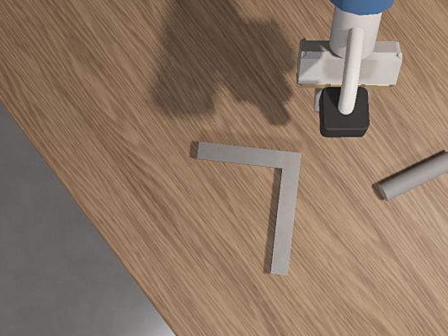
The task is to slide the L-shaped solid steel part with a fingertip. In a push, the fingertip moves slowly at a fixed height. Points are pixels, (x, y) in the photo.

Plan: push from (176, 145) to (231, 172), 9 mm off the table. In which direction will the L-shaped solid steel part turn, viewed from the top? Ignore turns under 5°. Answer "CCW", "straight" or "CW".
straight
